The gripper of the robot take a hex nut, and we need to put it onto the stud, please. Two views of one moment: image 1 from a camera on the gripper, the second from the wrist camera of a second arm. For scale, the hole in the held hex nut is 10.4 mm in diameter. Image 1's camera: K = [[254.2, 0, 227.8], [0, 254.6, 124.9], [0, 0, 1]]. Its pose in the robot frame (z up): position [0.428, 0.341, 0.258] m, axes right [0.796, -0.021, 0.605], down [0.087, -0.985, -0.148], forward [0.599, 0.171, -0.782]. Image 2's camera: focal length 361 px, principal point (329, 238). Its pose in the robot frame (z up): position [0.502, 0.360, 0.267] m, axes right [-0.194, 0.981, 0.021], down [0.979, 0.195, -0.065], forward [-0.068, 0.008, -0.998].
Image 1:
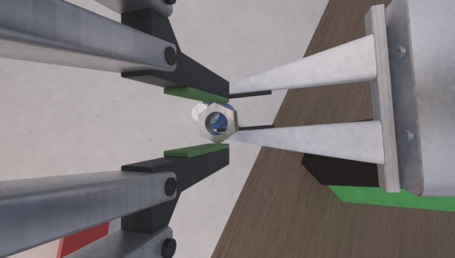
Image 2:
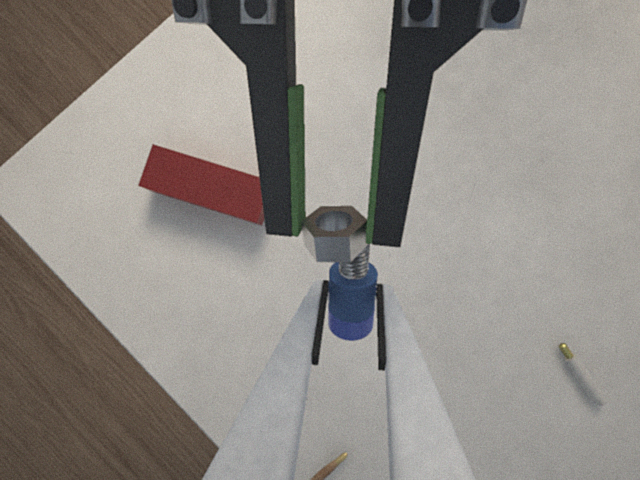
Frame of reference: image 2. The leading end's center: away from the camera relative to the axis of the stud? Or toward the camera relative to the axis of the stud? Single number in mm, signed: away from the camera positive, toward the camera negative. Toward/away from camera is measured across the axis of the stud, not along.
-10.1
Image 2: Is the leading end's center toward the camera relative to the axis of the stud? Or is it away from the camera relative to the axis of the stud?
toward
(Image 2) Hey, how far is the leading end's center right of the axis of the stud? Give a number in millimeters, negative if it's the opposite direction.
-5.7
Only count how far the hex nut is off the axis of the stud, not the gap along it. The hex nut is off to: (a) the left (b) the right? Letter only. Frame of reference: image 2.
a
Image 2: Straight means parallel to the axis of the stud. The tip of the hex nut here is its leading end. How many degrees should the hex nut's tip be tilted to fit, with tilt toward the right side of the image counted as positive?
-5°
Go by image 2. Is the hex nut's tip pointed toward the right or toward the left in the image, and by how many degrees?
Toward the right, 5°
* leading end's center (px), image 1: (221, 122)
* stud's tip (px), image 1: (200, 112)
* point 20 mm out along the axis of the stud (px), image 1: (182, 110)
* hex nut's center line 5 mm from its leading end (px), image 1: (218, 122)
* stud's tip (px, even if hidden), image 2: (355, 230)
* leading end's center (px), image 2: (335, 245)
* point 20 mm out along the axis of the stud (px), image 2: (358, 169)
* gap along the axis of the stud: 0.9 mm
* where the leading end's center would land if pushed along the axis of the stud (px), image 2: (335, 247)
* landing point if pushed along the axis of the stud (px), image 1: (221, 122)
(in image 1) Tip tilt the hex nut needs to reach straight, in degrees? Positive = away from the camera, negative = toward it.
-2°
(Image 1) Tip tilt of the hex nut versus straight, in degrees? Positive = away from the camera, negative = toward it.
+2°
